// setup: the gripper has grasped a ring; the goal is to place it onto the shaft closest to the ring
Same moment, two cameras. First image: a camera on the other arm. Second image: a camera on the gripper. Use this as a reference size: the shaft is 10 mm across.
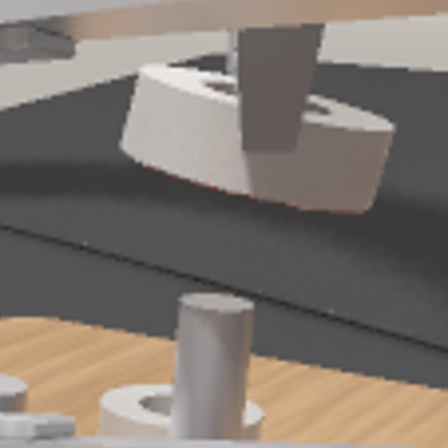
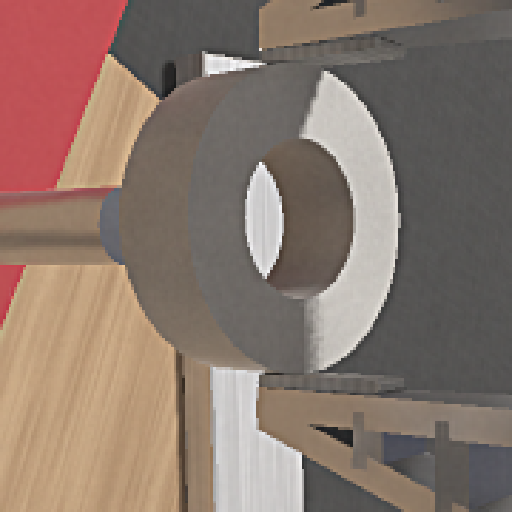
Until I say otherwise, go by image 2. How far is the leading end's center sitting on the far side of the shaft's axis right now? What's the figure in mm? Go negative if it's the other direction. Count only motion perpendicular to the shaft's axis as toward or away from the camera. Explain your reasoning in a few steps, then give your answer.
Image 2: leading end at (230, 221), shaft at (125, 225)
Image 1: leading end at (243, 176), shaft at (217, 302)
Let g be the gap along the axis, d the offset away from image 2's camera, and s the offset downward in image 2
s ≈ -0.1 mm
In image 2 it looks 12.2 mm out along the axis: 0.76 g + 0.65 d = 12.2
In image 1 it looks 2.0 mm across the axis (right is positive): -1.0 d - 0.1 s = 2.0
Solving: g = 17.8 mm, d = -2.0 mm
So: -2.0
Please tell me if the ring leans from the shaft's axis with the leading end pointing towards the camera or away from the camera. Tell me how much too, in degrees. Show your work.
Leading end at (230, 221)
10 mm back along its center line: (295, 218)
If it were straight, that would be at (304, 219)
The difference has a component of 8.5 px towards the camera
At about 4.87 px/mm, that's 8.5 / 4.87 = 1.7 mm
Its back end leans asin(1.7 / 10) = 10° that way, so its leading end points away from the camera
So: 10° away
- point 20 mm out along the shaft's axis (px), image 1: (230, 158)
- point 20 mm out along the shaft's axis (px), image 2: (256, 221)
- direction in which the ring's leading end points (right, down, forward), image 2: [-0.66, 0.00, 0.76]
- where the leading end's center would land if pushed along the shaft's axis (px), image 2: (114, 224)
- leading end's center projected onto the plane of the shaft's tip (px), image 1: (232, 303)
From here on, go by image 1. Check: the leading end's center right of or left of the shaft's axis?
right
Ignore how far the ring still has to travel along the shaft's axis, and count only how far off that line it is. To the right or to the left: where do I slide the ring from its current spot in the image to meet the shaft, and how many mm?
To the left, 2.0 mm
